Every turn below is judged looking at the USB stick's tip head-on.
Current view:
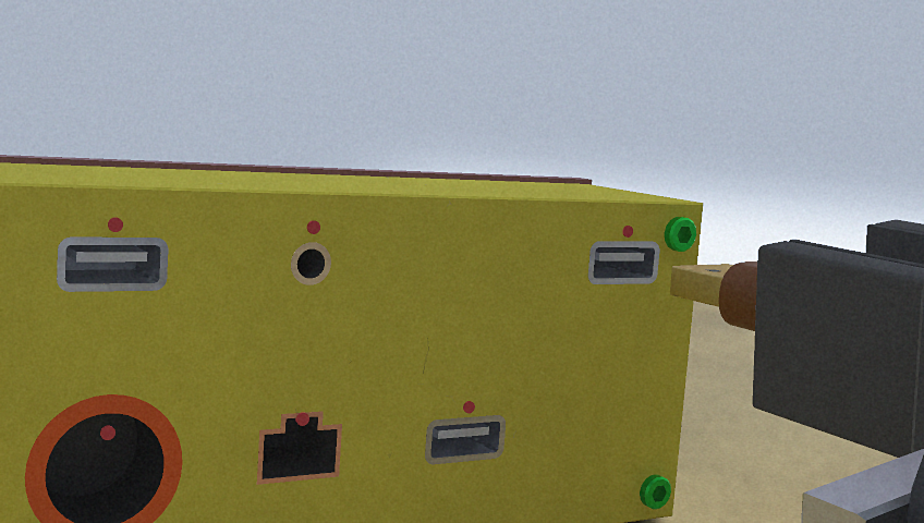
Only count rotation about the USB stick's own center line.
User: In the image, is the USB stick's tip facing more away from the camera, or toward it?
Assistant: Away
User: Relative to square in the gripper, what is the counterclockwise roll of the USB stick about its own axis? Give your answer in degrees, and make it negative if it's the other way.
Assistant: 6.1
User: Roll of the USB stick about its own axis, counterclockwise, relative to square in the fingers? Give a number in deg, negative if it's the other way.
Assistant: 6.1
